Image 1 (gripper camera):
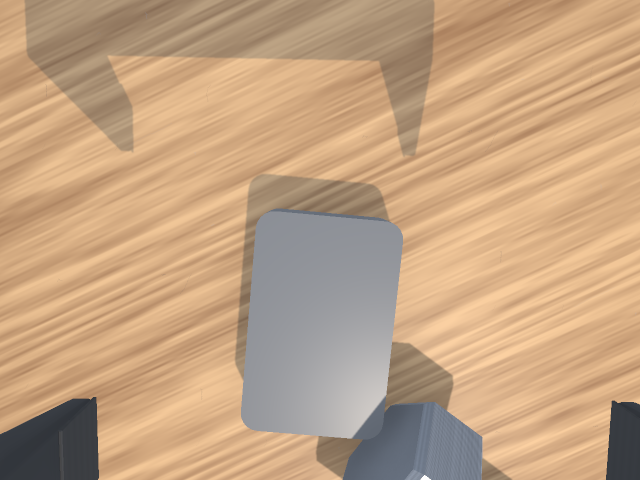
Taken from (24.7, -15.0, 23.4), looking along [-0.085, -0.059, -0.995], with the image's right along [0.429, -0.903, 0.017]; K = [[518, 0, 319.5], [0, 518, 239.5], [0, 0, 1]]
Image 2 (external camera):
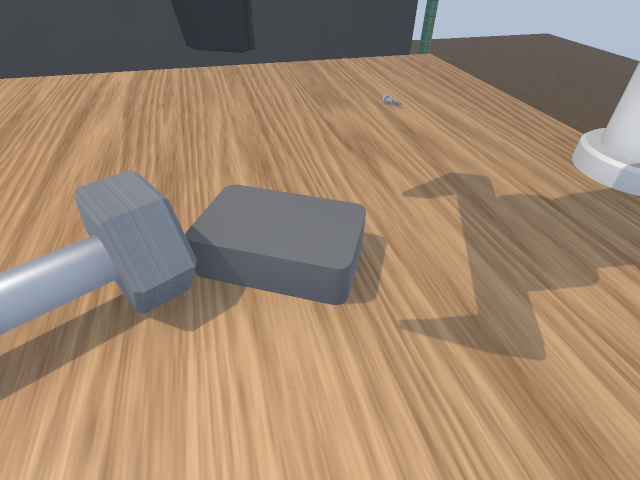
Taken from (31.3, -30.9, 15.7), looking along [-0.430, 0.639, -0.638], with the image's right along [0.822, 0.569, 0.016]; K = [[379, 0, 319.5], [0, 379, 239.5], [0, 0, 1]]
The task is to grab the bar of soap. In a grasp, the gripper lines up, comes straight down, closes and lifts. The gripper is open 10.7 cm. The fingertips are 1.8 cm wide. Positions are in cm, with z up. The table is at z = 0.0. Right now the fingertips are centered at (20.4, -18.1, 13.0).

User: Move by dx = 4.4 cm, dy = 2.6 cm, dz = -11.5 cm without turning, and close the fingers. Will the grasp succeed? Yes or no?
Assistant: No
